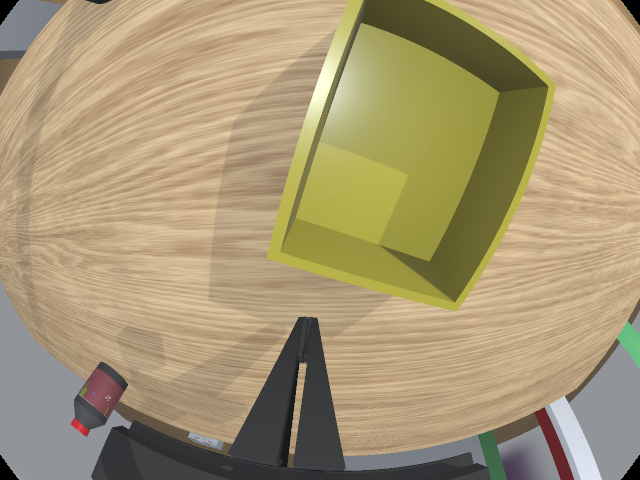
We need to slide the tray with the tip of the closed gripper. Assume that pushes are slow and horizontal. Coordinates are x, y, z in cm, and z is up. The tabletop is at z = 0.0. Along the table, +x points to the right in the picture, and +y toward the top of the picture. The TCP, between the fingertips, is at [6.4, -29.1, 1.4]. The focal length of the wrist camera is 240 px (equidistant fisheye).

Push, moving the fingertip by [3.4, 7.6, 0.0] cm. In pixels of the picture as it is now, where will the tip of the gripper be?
[391, 176]

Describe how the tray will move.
It slides along with almost no turn.

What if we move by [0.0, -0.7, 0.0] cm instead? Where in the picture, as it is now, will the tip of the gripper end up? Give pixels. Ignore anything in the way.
[308, 329]

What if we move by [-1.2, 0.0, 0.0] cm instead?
[287, 320]
